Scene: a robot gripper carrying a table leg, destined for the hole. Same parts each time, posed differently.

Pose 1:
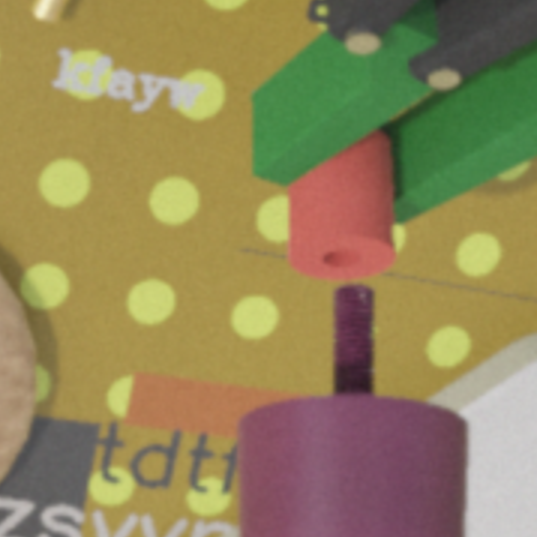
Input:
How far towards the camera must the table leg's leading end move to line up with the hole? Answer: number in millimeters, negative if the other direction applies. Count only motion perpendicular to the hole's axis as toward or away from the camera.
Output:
-30.5

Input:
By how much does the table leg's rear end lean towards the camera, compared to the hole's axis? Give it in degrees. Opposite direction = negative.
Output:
-1

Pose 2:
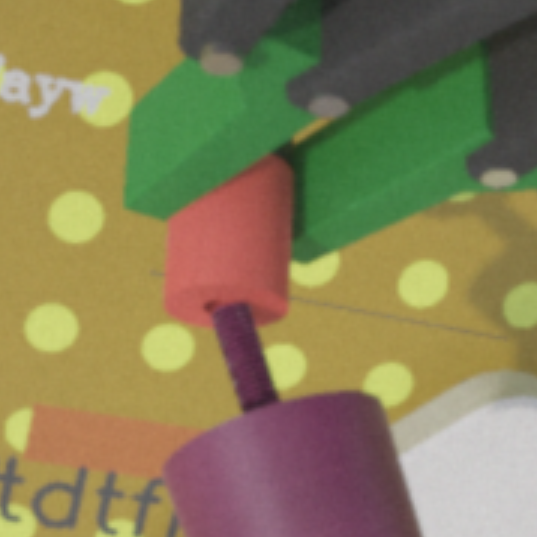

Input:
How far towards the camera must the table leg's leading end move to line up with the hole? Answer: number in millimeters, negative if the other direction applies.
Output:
-1.8

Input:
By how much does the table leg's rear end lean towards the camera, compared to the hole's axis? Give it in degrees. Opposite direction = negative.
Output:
+3
